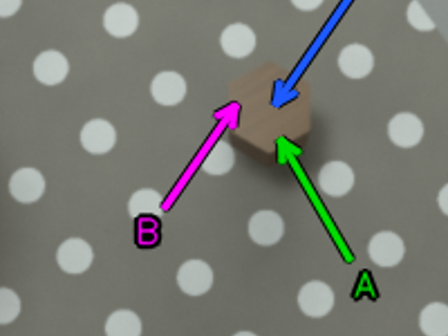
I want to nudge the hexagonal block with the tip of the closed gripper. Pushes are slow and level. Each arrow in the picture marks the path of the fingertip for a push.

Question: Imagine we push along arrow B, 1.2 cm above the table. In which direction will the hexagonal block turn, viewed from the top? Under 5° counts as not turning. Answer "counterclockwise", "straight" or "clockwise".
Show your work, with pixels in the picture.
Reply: The push goes from [165, 207] to [235, 106].
In the picture, it goes mostly up.
The center of mass is at [268, 115].
The push's line passes left of the center of mass.
Pushing up, left of the center of mass, turns it clockwise.
Answer: clockwise
